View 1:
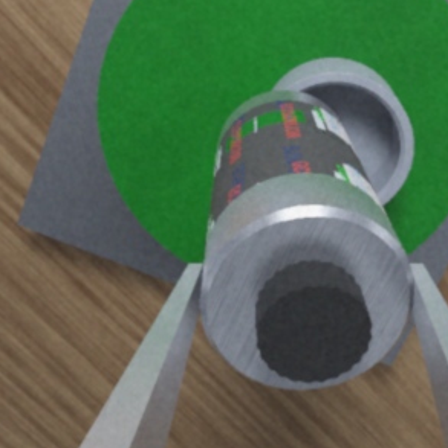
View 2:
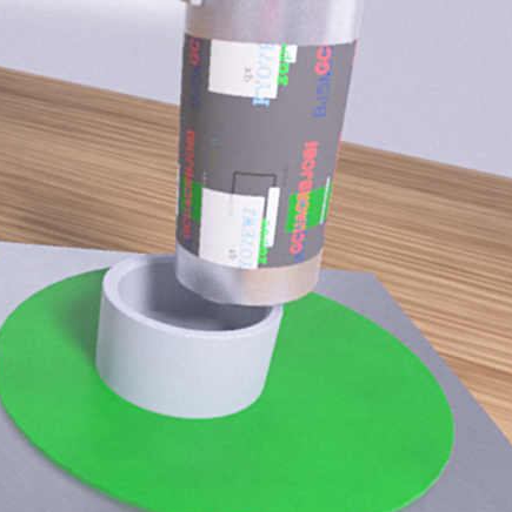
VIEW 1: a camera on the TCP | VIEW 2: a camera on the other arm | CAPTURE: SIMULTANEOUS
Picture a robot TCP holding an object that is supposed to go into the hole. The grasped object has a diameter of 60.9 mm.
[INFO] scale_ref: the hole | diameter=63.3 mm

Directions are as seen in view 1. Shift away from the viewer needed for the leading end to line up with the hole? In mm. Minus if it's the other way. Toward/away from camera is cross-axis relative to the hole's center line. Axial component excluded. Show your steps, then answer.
View 1: leading end at (282, 151), hole at (334, 150)
View 2: leading end at (244, 275), hole at (193, 290)
Let g be the gap along the axis, d the offset away from view 1's camera, and s the offset to the right in view 1
s ≈ -24.6 mm
In view 1 it looks -2.8 mm out along the axis: 0.33 g + 0.93 d + 0.12 s = -2.8
In view 2 it looks 10.1 mm out along the axis: 0.9 g + 0.35 d - 0.26 s = 10.1
Solving: g = 4.7 mm, d = -1.5 mm
Answer: 1.5
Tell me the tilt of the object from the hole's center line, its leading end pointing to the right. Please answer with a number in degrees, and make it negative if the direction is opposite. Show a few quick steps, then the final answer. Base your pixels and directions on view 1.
Leading end at (282, 151)
50 mm back along its center line: (290, 198)
If it were straight, that would be at (277, 193)
The difference has a component of 12.8 px to the right
At about 2.58 px/mm, that's 12.8 / 2.58 = 5.0 mm
Its rear end leans asin(5.0 / 50) = 6° that way, so its leading end points to the left
Answer: -6
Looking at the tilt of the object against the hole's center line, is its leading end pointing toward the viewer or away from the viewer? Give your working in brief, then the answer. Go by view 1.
If it were straight, the object would be seen about 19° from end-on
It's seen about 22° from end-on
Its rear end leans 22 - 19 = 3° away from the viewer, so its leading end points toward the viewer
Answer: Toward
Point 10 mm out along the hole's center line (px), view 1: (335, 157)
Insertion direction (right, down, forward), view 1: [0.00, -0.27, 0.96]
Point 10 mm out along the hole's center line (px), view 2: (197, 268)
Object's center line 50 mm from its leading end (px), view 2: (256, 159)
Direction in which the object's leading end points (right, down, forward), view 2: [-0.02, 0.84, 0.54]
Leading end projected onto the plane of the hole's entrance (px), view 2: (242, 285)
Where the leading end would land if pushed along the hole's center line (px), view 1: (283, 148)
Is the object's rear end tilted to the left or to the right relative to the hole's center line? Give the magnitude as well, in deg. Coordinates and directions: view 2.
Left, 6°
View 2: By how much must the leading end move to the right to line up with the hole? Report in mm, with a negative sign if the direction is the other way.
-20.1
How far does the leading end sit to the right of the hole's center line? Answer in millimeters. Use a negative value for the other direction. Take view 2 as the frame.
20.1
